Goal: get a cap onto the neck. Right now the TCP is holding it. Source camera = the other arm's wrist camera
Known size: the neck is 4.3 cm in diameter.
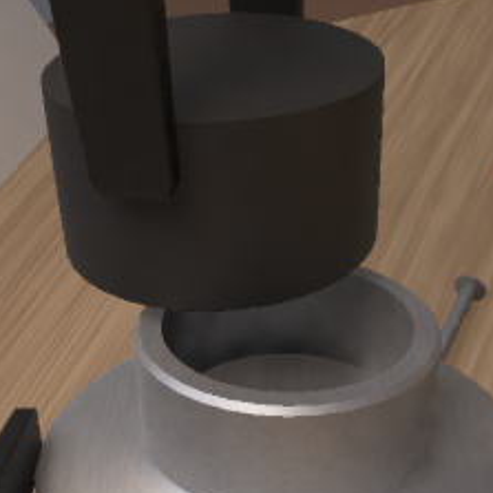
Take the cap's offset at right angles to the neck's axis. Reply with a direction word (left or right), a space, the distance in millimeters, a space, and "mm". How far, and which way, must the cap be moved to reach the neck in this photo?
right 9.7 mm

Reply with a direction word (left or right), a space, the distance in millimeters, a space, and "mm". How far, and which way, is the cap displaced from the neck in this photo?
left 9.7 mm

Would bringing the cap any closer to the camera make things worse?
No

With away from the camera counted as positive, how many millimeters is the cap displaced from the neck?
19.6 mm

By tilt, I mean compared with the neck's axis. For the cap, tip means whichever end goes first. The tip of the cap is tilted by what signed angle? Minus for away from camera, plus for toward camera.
-4°

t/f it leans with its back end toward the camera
true

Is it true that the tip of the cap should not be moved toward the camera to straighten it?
No
